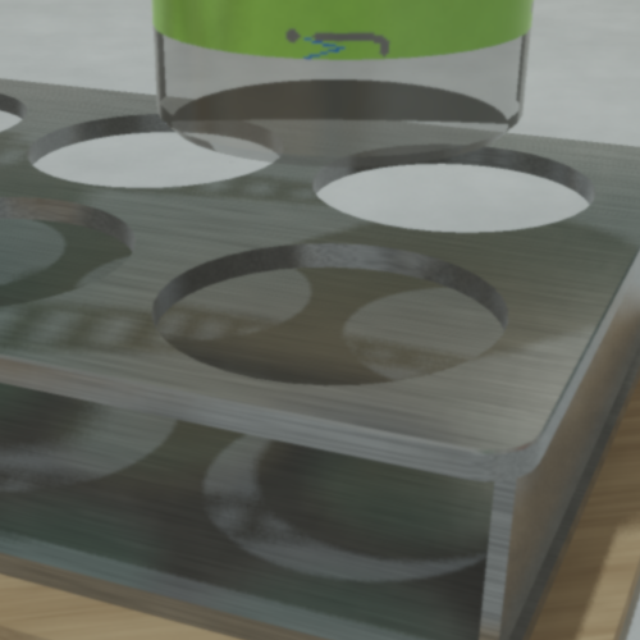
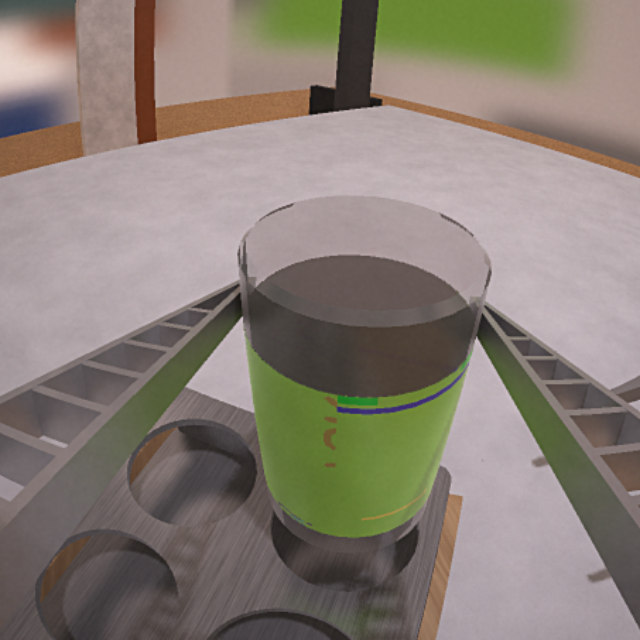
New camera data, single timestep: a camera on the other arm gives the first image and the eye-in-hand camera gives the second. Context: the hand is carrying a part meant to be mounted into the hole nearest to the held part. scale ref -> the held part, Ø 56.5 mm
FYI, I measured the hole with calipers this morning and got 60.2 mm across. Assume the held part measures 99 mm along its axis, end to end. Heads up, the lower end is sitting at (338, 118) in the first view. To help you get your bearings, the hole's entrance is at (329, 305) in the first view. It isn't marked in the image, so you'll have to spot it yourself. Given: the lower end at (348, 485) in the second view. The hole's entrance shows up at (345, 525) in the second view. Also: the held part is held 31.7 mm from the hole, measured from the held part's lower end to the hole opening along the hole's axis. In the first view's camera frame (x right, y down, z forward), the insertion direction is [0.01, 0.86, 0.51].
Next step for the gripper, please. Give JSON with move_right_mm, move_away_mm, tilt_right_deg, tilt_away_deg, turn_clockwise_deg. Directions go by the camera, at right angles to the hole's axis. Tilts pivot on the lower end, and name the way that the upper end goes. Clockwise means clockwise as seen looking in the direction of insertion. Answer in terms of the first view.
{"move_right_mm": -1.0, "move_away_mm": 0.1, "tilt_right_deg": 0, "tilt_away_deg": 0, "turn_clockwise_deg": 0}
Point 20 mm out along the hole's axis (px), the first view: (331, 190)
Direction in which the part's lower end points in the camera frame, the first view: [0.00, 0.86, 0.51]
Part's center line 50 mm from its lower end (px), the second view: (354, 393)
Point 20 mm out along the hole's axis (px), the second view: (347, 503)
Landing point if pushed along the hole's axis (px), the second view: (345, 523)
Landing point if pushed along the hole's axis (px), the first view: (334, 306)
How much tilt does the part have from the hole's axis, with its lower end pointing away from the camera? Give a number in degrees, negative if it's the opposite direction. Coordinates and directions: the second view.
0
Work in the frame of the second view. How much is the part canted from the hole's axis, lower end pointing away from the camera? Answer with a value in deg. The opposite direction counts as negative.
0
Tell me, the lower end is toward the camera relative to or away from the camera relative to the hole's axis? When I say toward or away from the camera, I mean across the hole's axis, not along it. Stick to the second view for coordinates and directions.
Away
